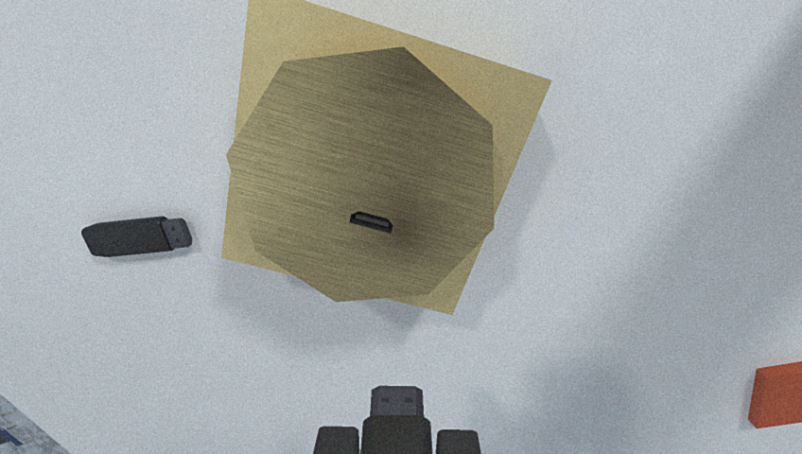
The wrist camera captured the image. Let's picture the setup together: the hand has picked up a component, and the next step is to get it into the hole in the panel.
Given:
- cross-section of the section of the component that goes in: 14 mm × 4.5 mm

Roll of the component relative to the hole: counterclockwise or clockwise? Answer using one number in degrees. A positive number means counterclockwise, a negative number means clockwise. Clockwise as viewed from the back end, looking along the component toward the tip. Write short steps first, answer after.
Across its tip, its midline runs from (371, 389) to (422, 390)
Matched to the hole, that would run from (372, 385) to (421, 393)
So it's rolled about 15° counterclockwise
Final answer: 15

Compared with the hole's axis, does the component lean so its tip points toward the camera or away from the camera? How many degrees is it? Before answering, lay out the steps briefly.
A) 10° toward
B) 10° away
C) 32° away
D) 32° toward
Tip at (397, 389)
10 mm back along its center line: (396, 426)
If it were straight, that would be at (396, 421)
The difference has a component of 5.1 px away from the camera
At about 2.76 px/mm, that's 5.1 / 2.76 = 1.8 mm
Its back end leans asin(1.8 / 10) = 10° that way, so its tip points toward the camera
Final answer: A

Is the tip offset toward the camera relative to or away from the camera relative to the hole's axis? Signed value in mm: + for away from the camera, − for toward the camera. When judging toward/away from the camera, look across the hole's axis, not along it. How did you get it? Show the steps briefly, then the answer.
Tip at (397, 389), hole at (371, 221)
Gap along the axis ≈ 39.6 mm
Pushed straight in, it lands at (399, 303)
Its miss has a component of 78.8 px away from the camera
Scale that way ≈ 2.48 px/mm
Offset = 78.8 / 2.48 = 31.8 mm
Final answer: 31.8

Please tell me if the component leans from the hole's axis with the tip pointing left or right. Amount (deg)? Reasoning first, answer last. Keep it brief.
Tip at (397, 389)
10 mm back along its center line: (396, 426)
If it were straight, that would be at (396, 421)
The difference has a component of 1.4 px right
At about 3.96 px/mm, that's 1.4 / 3.96 = 0.4 mm
Its back end leans asin(0.4 / 10) = 2° that way, so its tip points left
Final answer: Left, 2°
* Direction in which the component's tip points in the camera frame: [0.00, -0.58, 0.81]
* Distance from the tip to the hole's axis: 34.2 mm
